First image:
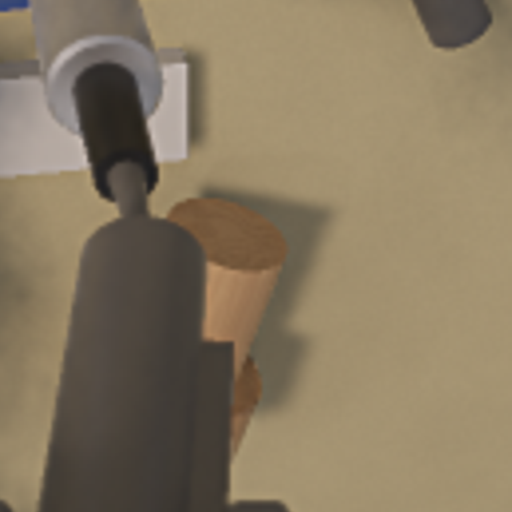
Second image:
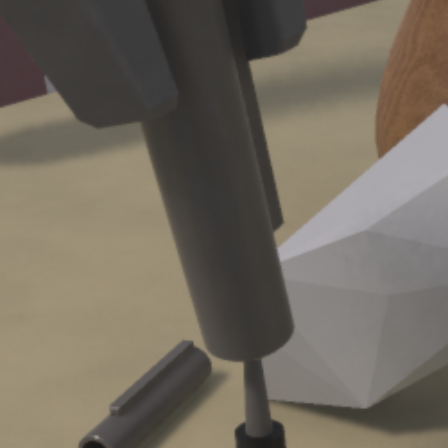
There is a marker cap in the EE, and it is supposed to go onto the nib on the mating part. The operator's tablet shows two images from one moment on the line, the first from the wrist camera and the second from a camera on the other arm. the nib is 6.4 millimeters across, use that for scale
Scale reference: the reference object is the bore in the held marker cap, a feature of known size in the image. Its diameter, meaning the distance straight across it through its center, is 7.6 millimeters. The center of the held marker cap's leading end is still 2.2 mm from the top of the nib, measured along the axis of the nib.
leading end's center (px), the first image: [144, 263]
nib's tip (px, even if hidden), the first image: [143, 244]
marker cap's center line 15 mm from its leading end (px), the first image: [129, 397]
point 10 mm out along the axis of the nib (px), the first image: [162, 322]
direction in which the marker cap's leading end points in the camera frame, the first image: [0.07, -0.49, 0.87]
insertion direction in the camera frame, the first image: [-0.15, -0.44, 0.88]
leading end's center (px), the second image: [249, 335]
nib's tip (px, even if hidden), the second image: [251, 352]
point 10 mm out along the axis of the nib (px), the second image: [242, 267]
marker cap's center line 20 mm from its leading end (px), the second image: [207, 172]
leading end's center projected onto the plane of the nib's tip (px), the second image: [251, 353]
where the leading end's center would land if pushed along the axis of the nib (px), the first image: [140, 247]
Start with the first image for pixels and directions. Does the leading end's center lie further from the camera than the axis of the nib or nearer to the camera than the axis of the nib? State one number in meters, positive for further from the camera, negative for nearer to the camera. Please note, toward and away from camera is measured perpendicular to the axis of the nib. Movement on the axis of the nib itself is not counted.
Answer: 0.000
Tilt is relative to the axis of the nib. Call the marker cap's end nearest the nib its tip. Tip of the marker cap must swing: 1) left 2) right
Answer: 1
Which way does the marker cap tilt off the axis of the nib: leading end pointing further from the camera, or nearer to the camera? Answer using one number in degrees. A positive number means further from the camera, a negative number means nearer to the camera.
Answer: 0
